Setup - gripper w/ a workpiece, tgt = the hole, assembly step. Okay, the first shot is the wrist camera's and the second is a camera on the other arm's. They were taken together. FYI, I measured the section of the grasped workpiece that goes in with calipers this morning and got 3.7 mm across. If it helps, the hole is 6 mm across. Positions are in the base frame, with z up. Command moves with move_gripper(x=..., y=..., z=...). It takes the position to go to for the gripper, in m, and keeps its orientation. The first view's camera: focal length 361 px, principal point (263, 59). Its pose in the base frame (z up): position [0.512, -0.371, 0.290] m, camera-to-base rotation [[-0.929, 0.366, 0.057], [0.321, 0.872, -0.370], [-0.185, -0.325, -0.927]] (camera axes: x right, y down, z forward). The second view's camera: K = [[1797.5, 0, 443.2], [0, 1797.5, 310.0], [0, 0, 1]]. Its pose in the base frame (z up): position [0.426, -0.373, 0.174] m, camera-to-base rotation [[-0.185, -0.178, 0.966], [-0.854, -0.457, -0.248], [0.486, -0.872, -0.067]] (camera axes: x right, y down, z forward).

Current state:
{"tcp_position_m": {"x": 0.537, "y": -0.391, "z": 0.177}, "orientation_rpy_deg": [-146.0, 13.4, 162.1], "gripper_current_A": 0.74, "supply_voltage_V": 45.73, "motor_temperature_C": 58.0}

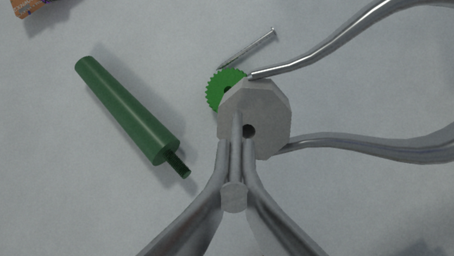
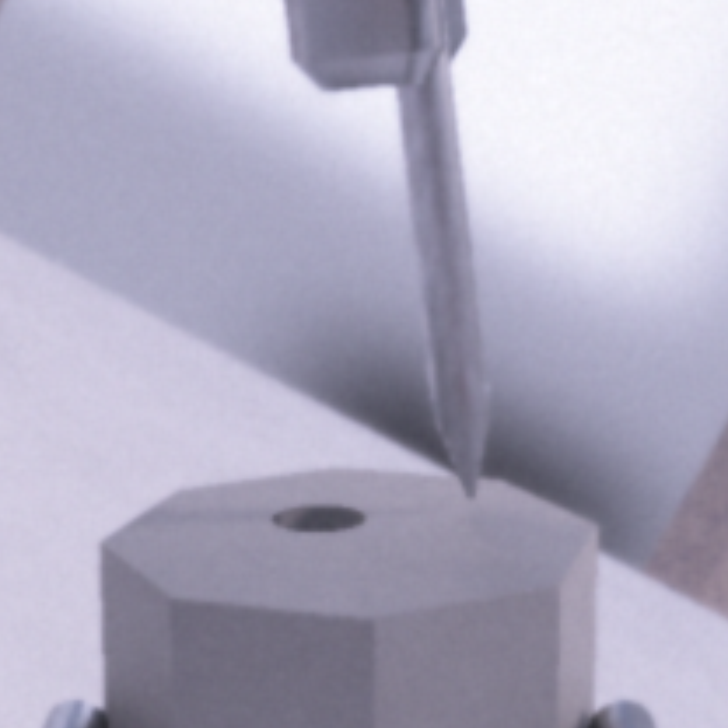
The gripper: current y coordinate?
-0.391 m
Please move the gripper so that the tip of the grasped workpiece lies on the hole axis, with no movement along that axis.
move_gripper(x=0.537, y=-0.382, z=0.172)
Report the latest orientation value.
[-146.0, 13.4, 162.1]
